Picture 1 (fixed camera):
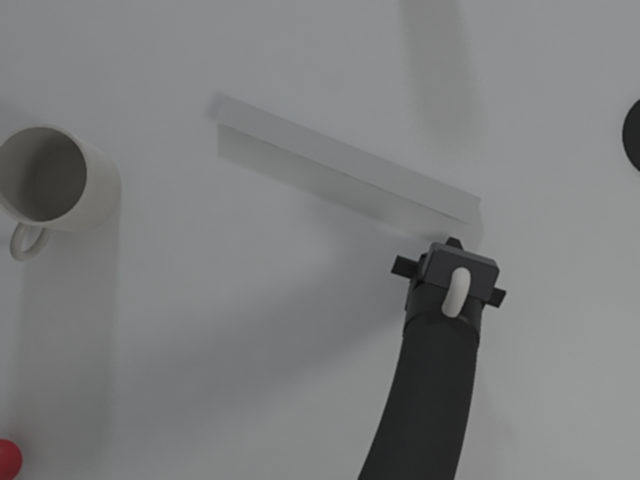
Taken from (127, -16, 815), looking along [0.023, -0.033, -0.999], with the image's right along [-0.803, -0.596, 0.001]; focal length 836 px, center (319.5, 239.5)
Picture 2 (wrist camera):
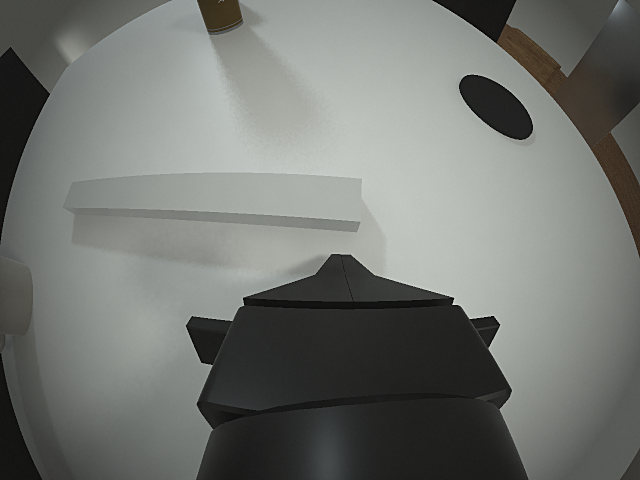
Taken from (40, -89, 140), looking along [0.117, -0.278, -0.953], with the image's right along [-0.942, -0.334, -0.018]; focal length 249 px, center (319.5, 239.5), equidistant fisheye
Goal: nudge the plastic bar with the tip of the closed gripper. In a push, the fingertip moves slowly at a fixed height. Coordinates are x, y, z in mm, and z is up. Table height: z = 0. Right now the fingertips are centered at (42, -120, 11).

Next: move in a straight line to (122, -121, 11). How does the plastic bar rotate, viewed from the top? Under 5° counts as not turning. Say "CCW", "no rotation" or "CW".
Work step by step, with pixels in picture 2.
The push goes from (340, 258) to (214, 213).
In picture 2, it goes mostly left.
The center of mass is at (164, 196).
The push's line passes through the center of mass.
Pushing left, through the center of mass, slides it with almost no turn.
Answer: no rotation

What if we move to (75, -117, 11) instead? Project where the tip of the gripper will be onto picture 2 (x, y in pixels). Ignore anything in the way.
(280, 245)
